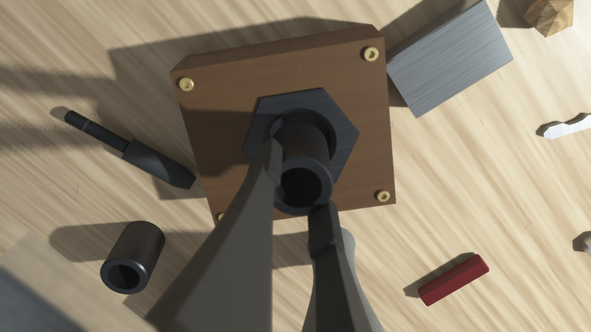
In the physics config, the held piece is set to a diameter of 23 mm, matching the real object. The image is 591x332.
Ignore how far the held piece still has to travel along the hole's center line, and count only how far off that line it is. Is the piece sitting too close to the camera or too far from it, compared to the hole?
Too close
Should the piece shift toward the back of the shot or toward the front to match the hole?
Toward the back
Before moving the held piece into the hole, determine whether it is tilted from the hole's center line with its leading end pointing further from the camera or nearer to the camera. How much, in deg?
0.0°
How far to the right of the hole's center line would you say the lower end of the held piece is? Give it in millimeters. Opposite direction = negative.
-1
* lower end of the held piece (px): (298, 148)
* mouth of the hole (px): (299, 143)
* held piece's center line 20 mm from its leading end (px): (298, 172)
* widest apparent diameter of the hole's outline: 64 px
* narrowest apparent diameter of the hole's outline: 58 px
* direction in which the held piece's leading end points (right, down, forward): [0.00, -0.45, 0.89]
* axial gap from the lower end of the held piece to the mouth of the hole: 7 mm
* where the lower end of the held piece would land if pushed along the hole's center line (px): (298, 141)
